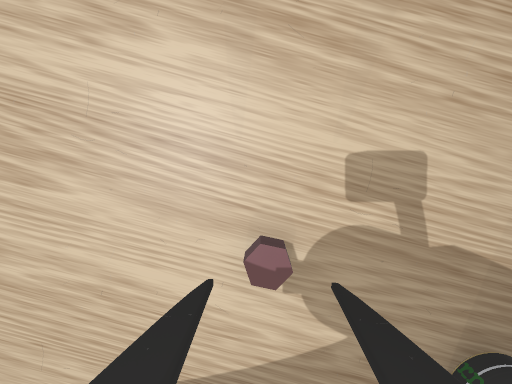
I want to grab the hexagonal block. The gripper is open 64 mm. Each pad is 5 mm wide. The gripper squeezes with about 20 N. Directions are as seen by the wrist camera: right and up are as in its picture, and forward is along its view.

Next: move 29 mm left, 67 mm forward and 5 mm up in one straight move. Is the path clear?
No.

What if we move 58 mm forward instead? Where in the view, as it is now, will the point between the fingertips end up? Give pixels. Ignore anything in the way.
[267, 258]

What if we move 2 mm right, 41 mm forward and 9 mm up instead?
[271, 251]
